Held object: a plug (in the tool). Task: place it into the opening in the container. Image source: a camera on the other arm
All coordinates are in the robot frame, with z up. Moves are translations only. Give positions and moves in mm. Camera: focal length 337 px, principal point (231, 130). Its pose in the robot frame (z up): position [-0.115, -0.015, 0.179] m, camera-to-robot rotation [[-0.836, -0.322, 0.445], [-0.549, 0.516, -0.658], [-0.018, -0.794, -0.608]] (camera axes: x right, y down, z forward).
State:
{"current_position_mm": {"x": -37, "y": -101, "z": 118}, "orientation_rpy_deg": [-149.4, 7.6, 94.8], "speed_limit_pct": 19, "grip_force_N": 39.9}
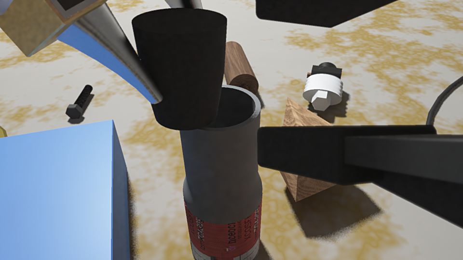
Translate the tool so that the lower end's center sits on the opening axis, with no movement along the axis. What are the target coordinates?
{"x": -44, "y": -114, "z": 118}
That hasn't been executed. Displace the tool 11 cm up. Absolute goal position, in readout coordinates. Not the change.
{"x": -37, "y": -101, "z": 228}
